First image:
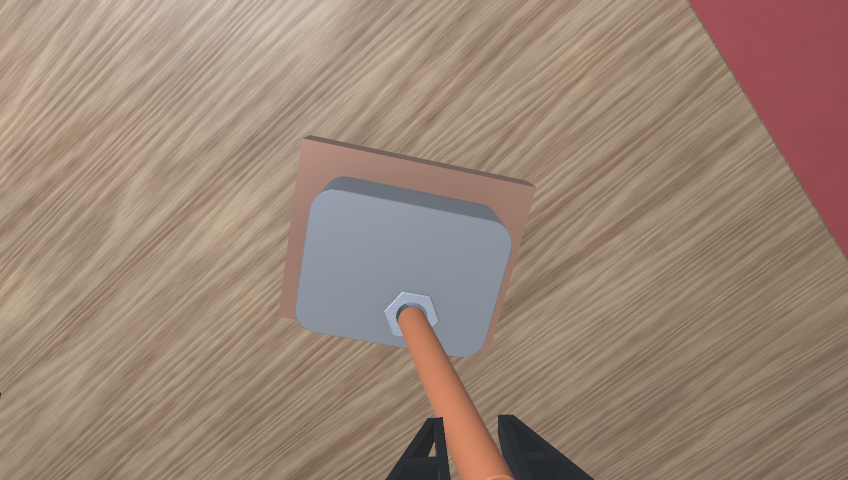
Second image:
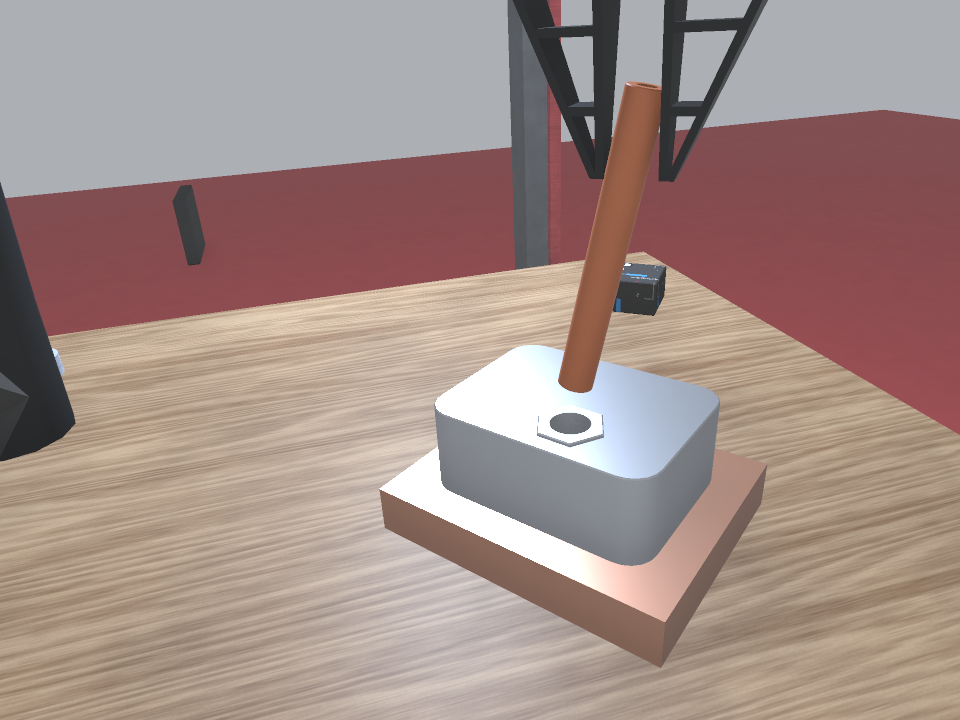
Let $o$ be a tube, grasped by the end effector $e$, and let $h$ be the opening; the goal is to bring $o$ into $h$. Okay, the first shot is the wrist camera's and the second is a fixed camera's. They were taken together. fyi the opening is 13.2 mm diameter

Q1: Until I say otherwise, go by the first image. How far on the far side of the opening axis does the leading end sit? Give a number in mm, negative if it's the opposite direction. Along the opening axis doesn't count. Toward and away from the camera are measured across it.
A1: -4.6
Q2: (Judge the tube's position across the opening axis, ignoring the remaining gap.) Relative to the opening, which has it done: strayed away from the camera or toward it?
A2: toward
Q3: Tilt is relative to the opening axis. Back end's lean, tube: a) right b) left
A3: a
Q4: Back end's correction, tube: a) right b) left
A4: b
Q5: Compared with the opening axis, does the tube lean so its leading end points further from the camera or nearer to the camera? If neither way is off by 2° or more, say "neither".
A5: neither
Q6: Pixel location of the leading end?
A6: (411, 319)
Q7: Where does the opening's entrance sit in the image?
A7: (411, 316)
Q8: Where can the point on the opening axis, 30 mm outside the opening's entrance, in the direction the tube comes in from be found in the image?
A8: (412, 354)
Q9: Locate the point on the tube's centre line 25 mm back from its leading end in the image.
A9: (426, 351)
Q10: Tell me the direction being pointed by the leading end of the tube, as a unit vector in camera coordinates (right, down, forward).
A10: [-0.23, -0.27, 0.94]
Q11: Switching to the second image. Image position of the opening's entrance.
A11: (570, 423)
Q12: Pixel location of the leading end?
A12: (575, 383)
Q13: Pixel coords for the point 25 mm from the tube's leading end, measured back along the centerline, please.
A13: (592, 311)
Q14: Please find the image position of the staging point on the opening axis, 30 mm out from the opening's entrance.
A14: (570, 336)
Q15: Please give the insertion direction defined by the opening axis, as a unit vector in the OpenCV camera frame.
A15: [0.05, 0.90, 0.44]
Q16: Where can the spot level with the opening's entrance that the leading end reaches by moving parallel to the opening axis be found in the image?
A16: (574, 416)
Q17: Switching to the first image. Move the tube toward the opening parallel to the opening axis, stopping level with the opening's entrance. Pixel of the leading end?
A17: (411, 306)
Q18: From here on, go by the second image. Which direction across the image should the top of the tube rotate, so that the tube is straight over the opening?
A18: Left
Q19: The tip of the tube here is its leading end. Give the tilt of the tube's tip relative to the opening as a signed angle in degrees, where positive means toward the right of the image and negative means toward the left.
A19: -11°
